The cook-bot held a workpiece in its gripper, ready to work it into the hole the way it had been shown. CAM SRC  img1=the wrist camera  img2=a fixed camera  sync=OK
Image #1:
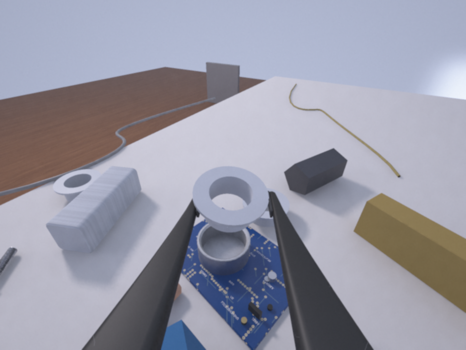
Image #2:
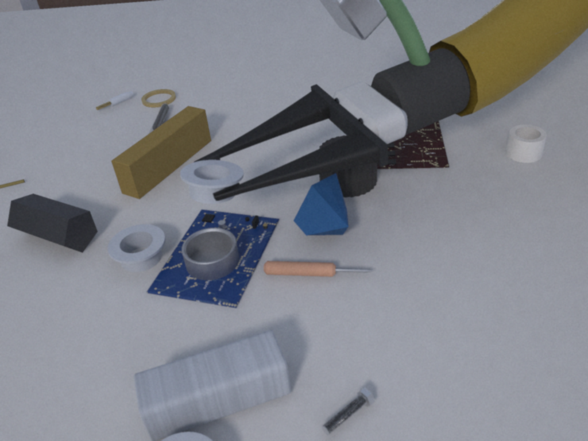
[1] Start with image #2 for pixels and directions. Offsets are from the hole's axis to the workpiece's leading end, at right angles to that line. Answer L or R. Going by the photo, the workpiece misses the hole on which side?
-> R
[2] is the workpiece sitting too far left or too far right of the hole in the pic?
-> too far right
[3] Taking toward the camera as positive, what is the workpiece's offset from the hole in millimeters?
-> -6.3 mm
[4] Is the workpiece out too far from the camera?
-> Yes
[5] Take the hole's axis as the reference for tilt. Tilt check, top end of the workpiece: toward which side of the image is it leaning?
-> Right
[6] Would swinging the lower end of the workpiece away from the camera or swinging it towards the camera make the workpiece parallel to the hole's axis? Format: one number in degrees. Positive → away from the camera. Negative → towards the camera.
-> 7.8
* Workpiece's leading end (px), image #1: [228, 209]
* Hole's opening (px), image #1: [223, 238]
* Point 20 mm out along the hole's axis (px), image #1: [223, 218]
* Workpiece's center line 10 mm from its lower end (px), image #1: [230, 199]
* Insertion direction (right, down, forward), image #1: [-0.01, 0.83, 0.56]
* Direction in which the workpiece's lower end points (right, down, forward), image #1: [-0.10, 0.70, 0.70]
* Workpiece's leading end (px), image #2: [212, 193]
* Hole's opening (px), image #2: [208, 244]
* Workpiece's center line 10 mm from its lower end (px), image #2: [212, 180]
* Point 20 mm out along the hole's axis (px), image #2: [203, 223]
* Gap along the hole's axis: 39.2 mm
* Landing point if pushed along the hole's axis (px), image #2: [221, 236]
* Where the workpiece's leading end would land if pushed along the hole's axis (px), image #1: [228, 250]
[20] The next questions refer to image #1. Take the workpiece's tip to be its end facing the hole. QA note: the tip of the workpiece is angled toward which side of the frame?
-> Left
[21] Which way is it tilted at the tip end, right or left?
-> left
